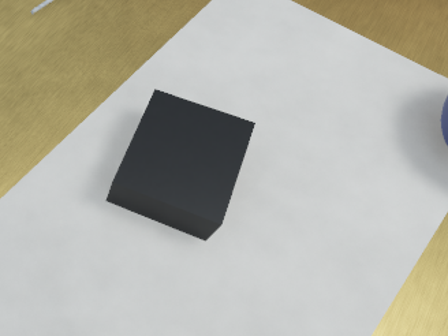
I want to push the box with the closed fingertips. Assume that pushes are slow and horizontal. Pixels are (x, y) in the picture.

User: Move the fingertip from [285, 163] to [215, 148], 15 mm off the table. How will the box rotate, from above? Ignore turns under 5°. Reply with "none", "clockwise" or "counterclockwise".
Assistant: counterclockwise

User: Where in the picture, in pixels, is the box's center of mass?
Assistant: [179, 162]

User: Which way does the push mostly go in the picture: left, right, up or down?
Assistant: left
